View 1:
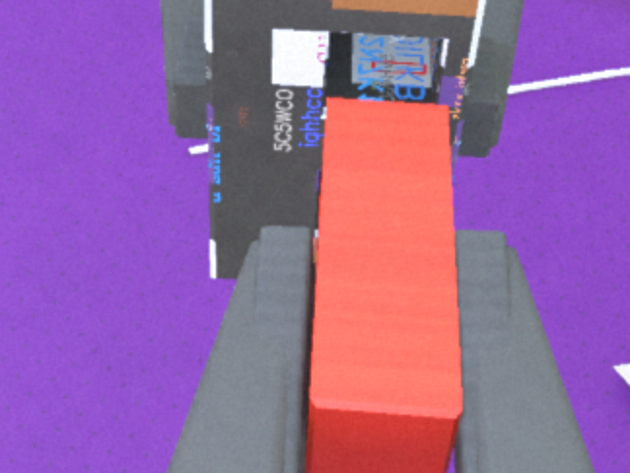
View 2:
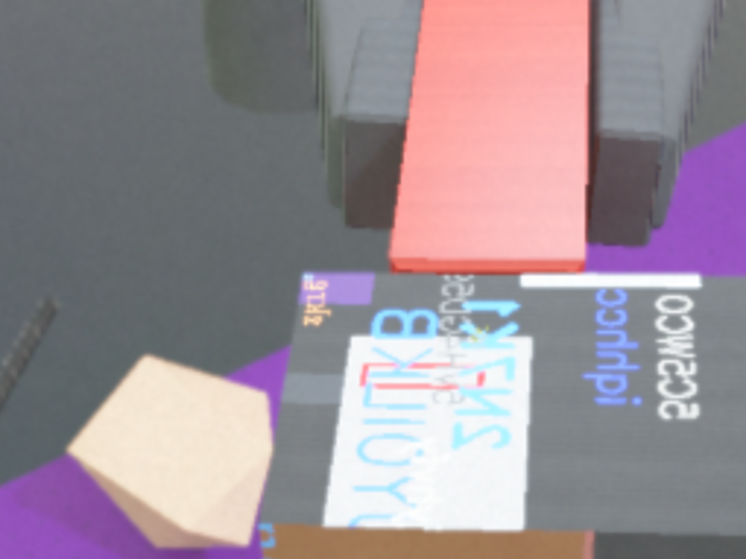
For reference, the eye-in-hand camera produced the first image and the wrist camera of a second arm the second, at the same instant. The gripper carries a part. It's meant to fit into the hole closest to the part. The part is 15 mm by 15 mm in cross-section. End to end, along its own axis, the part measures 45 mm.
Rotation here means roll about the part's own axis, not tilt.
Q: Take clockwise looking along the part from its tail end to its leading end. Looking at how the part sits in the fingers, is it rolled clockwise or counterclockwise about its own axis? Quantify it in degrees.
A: clockwise, 4 degrees
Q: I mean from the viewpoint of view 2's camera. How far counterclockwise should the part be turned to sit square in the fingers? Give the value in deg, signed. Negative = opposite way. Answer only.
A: -4
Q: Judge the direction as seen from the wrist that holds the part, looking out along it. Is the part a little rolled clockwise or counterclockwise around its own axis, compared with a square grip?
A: clockwise
